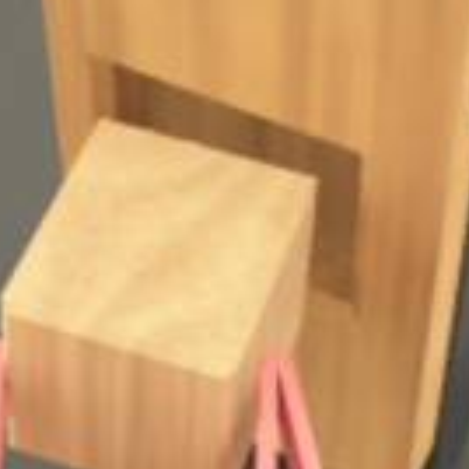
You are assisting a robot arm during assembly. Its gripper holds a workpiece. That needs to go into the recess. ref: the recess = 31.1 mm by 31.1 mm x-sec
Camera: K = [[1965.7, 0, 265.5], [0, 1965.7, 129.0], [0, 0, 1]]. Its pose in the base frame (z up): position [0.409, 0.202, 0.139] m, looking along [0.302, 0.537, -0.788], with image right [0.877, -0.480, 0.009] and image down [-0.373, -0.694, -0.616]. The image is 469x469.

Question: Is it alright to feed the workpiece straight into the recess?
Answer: Not yet. Swing the workpiece's rear end 4° to the left and 9° further from the camera, pivoting on its leading end. Then slide it straight in.
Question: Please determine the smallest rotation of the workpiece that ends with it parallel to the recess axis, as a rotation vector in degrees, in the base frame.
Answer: [4, -6, -7]
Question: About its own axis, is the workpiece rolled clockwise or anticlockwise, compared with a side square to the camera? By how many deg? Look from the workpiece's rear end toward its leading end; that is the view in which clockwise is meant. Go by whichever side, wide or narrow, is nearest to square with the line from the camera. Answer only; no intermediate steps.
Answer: Anticlockwise, 14°
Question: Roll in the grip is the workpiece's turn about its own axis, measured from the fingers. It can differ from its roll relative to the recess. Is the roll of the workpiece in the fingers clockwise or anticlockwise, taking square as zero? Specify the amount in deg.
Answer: Clockwise, 1°
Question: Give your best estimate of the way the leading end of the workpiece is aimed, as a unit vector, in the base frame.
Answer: [0.72, 0.68, -0.13]
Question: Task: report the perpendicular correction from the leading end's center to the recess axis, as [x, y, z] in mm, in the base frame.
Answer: [0.6, -0.8, 0.0]
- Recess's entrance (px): x=228, y=197
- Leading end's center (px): x=206, y=219
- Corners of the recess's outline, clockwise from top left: x=103, y=69, x=355, y=162, x=344, y=316, x=117, y=227
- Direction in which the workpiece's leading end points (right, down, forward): [0.31, -0.66, 0.68]
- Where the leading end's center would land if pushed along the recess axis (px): x=220, y=194
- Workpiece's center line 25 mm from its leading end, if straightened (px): x=106, y=388
